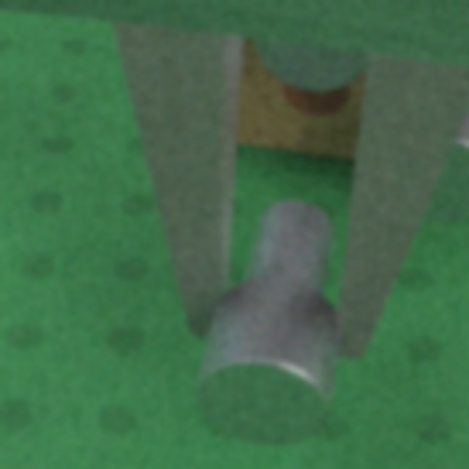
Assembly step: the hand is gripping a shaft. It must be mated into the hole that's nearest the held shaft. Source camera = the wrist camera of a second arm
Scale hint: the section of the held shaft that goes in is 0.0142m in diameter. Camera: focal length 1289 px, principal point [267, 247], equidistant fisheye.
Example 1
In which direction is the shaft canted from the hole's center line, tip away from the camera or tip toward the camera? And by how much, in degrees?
0°

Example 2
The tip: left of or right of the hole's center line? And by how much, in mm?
Right, 1.3 mm

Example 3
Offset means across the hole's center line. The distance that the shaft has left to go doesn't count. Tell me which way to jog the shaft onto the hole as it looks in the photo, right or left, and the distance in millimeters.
Left, 1.3 millimeters
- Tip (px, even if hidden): [296, 224]
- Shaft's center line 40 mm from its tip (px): [265, 386]
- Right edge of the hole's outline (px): [349, 96]
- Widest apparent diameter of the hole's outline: 69 px
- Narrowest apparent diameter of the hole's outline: 55 px
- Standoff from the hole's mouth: 42.1 mm
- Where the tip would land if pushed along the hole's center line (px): [322, 90]
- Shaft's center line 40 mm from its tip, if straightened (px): [265, 386]
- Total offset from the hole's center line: 1.3 mm
